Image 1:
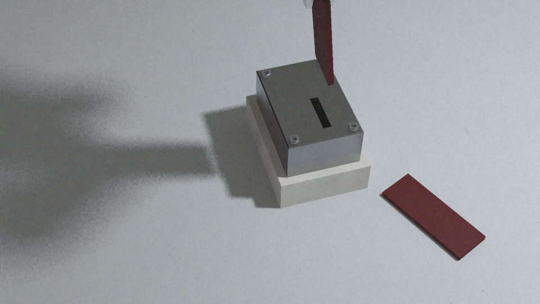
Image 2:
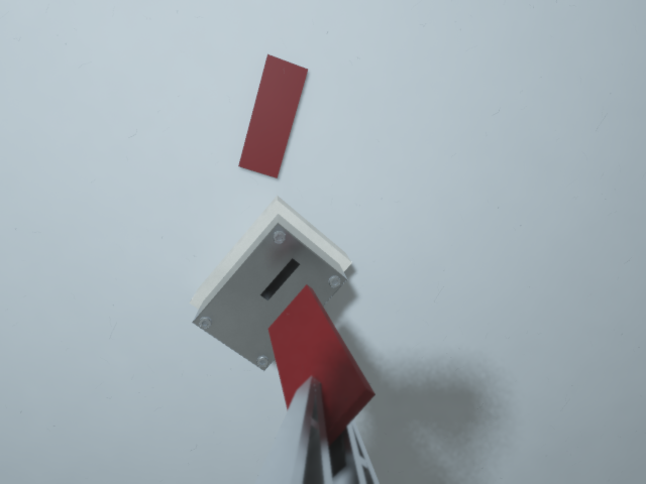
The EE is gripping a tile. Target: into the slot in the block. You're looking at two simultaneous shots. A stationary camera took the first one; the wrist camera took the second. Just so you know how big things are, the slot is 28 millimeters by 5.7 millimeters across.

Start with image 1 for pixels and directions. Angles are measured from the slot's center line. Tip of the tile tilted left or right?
Right
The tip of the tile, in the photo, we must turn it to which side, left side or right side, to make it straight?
left
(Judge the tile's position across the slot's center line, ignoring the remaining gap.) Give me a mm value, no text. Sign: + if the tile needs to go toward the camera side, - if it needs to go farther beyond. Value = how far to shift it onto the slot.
-5.1
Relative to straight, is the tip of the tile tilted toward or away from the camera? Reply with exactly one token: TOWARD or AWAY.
AWAY
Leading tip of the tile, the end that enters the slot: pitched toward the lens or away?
Away
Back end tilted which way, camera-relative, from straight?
Toward the camera.
